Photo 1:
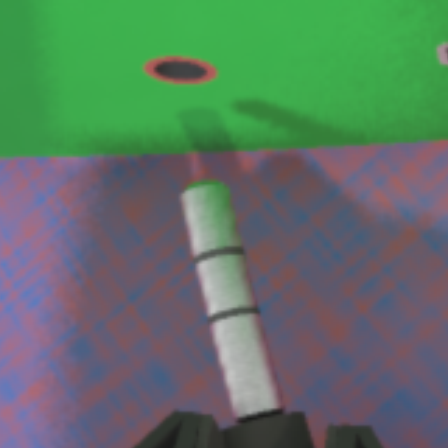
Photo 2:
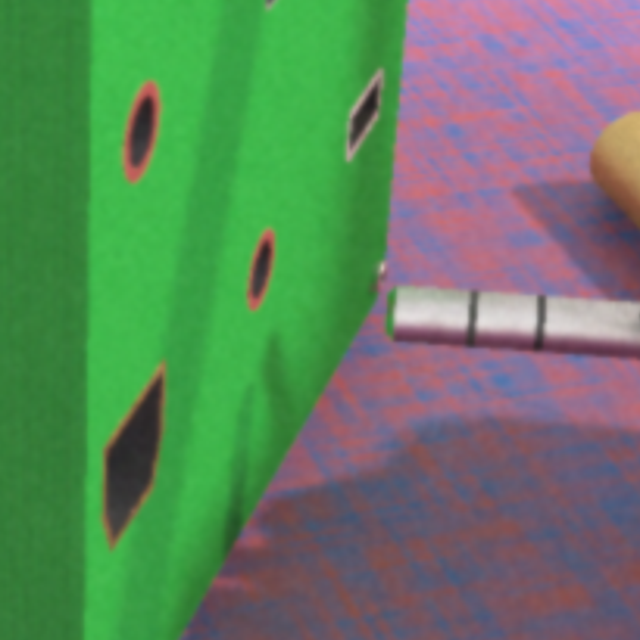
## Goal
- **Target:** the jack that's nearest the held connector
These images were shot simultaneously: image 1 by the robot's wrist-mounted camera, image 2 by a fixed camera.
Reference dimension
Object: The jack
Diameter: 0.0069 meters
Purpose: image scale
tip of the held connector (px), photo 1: [203, 186]
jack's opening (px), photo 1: [180, 70]
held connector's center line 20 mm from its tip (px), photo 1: [240, 341]
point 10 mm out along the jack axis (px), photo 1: [176, 146]
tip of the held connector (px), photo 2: [386, 312]
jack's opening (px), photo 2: [261, 269]
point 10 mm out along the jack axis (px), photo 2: [346, 287]
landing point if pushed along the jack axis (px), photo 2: [266, 287]
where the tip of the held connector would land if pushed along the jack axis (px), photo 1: [207, 80]
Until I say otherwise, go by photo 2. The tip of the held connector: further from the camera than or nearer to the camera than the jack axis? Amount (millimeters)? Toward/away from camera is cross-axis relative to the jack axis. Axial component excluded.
4.1 mm further
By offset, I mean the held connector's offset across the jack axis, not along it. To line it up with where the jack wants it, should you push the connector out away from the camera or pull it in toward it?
Pull in
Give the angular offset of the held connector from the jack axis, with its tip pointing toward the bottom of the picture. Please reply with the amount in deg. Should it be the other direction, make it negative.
8
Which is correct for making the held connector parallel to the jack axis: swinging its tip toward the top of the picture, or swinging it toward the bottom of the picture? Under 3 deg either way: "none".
up
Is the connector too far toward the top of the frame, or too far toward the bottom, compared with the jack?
Too far toward the bottom
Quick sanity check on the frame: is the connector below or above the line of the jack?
Below
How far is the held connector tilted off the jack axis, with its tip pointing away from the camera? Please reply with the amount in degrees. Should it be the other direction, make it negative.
-12
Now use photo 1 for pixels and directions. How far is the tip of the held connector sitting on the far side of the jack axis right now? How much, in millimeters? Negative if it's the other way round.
2.7
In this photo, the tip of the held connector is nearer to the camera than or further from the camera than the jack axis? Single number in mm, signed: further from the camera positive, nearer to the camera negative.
2.7
